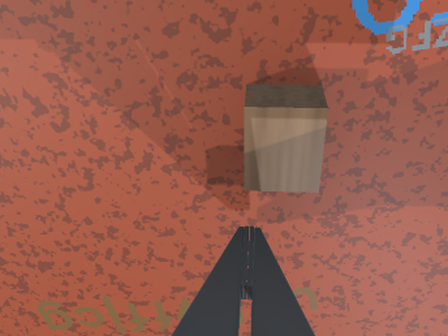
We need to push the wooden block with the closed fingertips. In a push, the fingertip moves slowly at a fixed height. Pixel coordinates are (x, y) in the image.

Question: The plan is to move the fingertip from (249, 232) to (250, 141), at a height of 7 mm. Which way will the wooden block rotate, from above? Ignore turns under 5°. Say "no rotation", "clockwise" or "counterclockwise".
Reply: clockwise
